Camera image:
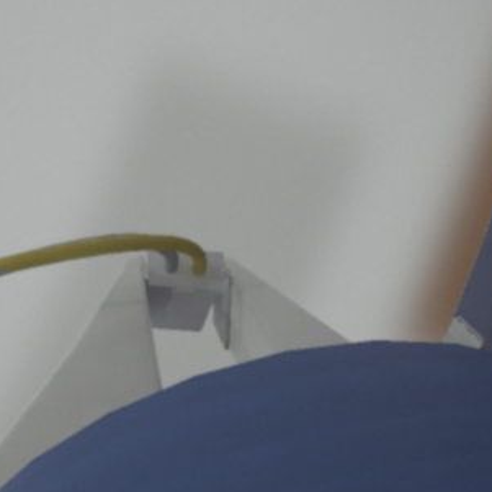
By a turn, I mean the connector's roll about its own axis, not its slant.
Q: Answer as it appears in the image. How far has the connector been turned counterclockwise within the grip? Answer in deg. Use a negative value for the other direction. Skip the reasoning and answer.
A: -5
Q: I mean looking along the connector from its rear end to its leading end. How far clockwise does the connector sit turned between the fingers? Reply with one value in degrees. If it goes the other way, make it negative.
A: 5
